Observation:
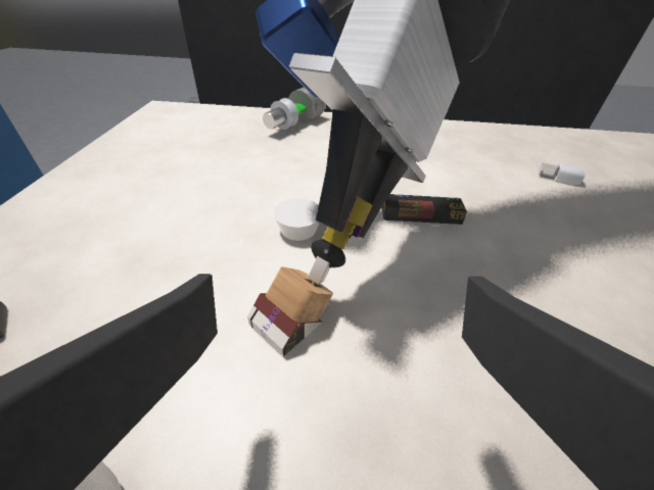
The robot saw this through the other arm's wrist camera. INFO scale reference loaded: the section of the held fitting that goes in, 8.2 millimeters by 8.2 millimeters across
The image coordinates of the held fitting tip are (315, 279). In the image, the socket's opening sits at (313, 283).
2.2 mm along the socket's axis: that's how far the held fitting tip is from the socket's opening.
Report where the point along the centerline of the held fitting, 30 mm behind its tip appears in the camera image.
(337, 233)

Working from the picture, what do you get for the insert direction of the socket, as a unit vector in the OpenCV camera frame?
[-0.49, 0.87, 0.10]

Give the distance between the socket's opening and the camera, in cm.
19.0 cm

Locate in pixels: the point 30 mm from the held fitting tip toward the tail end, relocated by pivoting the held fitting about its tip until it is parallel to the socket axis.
(341, 234)

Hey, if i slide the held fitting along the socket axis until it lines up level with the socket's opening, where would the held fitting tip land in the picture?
(313, 283)

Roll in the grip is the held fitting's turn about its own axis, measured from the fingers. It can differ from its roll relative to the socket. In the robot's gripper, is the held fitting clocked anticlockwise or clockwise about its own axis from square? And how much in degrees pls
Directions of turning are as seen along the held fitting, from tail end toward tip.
Can't tell exactly from this view: somewhere between 4 deg clockwise and 30 deg anticlockwise. I'd look again from closer, or from another side.

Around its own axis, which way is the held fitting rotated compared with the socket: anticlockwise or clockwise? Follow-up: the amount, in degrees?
Hard to tell from this view: somewhere between 11 deg clockwise and 23 deg anticlockwise. I'd look again from closer, or from another side.

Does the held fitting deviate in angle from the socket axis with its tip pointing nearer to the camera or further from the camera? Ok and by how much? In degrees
Further, 7 deg

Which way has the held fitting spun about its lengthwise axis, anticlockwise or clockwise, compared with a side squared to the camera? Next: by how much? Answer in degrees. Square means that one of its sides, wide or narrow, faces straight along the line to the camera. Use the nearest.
Can't tell exactly from this view: probably between 45 deg clockwise and 11 deg clockwise. I'd look again from closer, or from another side.

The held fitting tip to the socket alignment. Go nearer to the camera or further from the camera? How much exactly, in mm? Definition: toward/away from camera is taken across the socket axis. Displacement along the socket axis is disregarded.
Hard to tell from this view: probably between 3.0 mm nearer and 8.0 mm further. A closer look or another angle would help.
